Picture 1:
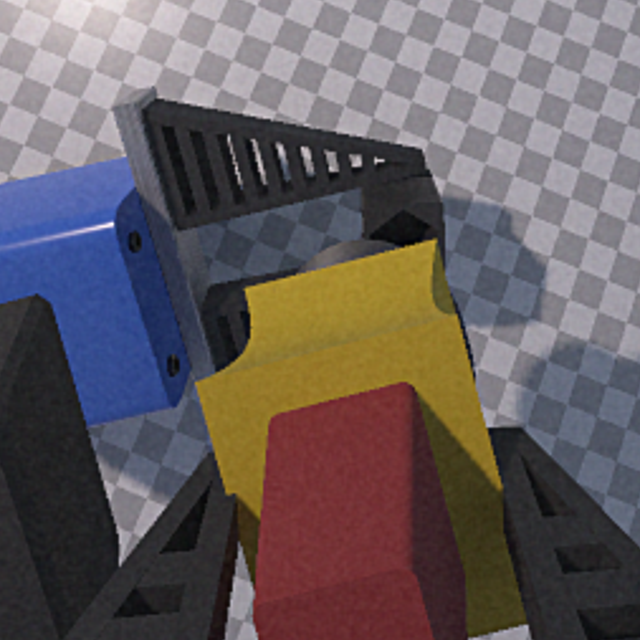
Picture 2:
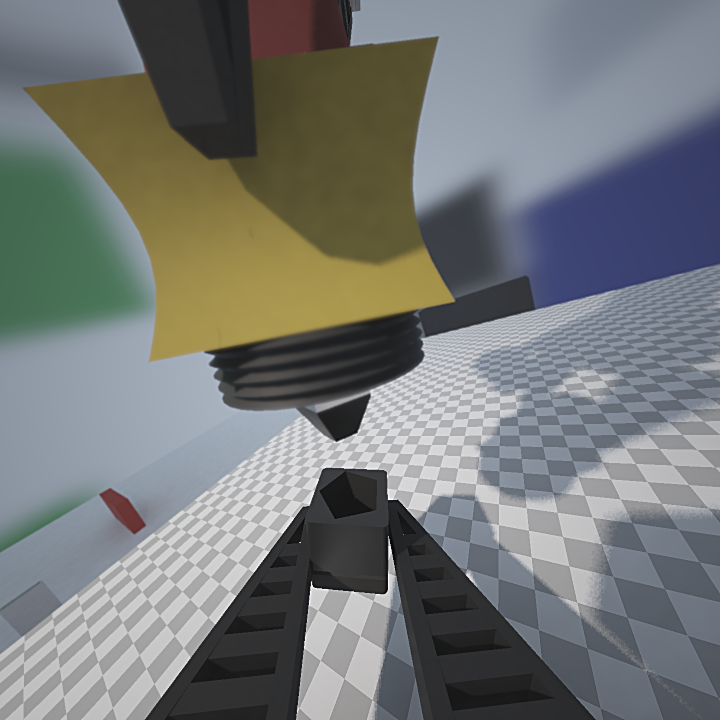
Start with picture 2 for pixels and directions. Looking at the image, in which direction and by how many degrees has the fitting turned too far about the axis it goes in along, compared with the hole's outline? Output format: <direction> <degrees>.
counterclockwise 12
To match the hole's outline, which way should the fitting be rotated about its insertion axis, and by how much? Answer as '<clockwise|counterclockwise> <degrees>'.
clockwise 12
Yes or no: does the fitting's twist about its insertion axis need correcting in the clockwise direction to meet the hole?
Yes
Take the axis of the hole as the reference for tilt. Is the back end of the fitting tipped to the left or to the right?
left
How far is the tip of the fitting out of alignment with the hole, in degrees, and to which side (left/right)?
9 degrees, right
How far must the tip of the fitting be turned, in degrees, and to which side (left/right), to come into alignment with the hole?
9 degrees, left
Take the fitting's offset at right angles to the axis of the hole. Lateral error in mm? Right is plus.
-1.6 mm
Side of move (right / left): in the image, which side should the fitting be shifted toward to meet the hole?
Right
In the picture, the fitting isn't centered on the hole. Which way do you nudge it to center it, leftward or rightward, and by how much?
Rightward, 1.6 mm
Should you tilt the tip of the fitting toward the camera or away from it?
toward
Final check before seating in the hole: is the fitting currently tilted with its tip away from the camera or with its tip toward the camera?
It is tilted with its tip 2° away from the camera.
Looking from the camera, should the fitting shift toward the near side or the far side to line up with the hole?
Far side
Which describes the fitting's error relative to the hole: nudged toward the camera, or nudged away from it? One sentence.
It's nudged toward the camera.
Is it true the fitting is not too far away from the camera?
Yes
